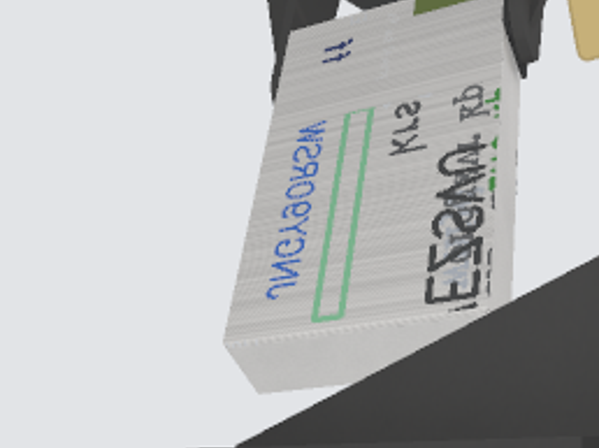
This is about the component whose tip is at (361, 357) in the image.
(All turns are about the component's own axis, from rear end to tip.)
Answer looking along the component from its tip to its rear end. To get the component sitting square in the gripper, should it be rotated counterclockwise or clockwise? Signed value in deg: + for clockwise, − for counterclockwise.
-4.4
